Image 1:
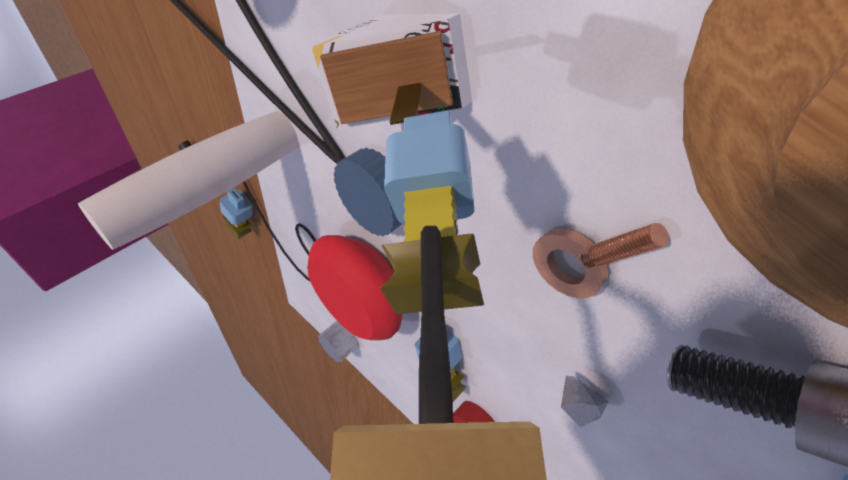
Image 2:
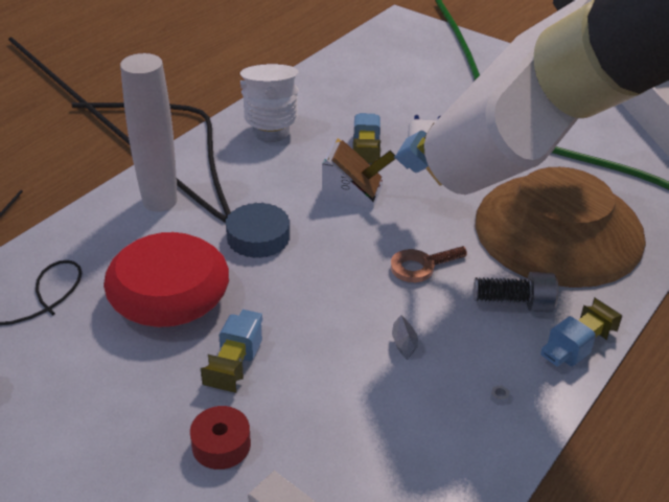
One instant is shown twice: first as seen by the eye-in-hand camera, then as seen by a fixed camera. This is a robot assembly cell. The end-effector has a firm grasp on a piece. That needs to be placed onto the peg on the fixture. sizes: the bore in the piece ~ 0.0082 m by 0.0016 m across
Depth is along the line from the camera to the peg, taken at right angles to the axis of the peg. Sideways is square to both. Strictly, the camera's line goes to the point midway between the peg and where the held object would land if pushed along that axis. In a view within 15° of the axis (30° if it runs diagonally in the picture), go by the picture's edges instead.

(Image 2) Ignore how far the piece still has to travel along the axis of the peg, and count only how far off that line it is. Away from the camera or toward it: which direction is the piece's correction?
Toward the camera.
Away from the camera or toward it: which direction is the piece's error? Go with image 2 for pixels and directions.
Away from the camera.
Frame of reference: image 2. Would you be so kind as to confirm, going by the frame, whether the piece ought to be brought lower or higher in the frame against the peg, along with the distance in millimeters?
Higher, 7 mm
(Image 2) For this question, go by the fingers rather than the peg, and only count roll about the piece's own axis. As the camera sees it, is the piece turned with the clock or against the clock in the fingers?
against
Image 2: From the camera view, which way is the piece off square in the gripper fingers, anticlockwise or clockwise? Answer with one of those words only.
anticlockwise
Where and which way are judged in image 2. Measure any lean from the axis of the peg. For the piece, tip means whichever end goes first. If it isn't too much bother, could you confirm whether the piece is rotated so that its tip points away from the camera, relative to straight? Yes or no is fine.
Yes
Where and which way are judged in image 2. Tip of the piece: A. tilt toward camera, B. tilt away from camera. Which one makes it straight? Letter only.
A
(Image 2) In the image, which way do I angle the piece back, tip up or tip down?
Tip down
